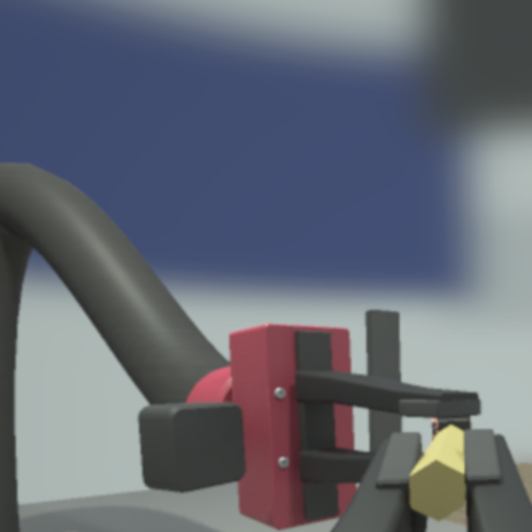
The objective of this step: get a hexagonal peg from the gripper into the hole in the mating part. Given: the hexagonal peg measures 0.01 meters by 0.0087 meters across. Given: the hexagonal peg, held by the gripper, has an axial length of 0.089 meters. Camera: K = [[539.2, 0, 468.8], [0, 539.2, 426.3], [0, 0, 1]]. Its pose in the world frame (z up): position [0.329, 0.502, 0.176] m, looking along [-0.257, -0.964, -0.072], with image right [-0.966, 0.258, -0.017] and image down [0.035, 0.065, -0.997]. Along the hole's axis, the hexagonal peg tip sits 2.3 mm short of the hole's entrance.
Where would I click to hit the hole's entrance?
(452, 441)
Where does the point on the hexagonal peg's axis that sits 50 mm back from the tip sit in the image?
(446, 459)
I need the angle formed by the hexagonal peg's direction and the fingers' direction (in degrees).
17°
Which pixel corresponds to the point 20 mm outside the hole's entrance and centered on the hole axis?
(450, 448)
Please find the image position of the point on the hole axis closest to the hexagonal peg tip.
(451, 442)
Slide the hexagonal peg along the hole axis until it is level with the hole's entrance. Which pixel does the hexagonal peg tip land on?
(451, 439)
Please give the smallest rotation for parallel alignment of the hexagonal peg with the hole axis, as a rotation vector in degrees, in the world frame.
[0, 0, 0]
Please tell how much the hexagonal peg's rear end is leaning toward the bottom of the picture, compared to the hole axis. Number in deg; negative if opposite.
0
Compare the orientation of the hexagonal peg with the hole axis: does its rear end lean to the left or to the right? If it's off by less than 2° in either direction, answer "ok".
ok
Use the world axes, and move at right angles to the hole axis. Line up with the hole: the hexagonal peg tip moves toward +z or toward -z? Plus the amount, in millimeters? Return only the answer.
-z, 1 mm
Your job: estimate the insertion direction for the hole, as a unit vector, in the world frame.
[-0.25, -0.97, -0.01]
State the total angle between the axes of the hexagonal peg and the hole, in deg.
0°
